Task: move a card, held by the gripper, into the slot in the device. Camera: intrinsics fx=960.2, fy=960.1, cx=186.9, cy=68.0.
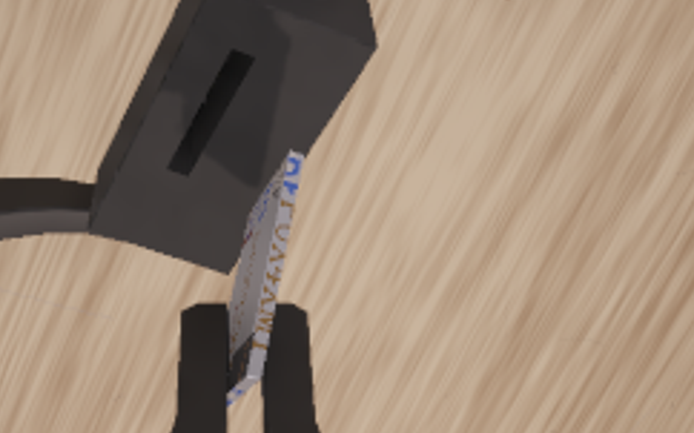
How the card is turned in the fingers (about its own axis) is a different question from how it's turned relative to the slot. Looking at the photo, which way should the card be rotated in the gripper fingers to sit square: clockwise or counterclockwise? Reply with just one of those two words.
counterclockwise

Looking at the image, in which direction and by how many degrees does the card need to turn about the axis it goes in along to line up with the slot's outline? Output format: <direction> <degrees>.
clockwise 9

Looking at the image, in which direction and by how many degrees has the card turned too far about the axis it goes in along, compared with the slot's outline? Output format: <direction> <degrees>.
counterclockwise 9

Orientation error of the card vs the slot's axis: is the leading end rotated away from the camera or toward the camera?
Toward

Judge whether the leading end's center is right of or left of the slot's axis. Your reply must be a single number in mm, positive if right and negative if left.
10.1

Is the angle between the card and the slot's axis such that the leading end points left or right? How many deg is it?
Right, 12°

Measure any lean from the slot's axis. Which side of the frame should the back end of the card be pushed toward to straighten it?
Right

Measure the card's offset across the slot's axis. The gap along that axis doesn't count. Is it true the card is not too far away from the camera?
No

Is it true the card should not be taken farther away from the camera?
Yes

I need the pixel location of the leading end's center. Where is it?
(275, 185)

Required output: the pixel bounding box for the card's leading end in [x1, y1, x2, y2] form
[249, 149, 304, 216]

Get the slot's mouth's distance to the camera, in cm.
14.8 cm

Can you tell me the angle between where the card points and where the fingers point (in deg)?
22°

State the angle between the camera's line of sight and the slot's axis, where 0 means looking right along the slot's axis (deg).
38°

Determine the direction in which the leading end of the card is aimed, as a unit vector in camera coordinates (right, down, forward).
[0.23, -0.82, 0.52]

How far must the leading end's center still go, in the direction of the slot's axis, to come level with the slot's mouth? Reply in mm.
8.3 mm

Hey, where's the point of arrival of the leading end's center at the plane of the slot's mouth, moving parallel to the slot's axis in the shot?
(273, 149)

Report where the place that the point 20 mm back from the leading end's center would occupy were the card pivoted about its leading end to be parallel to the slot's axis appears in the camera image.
(279, 286)
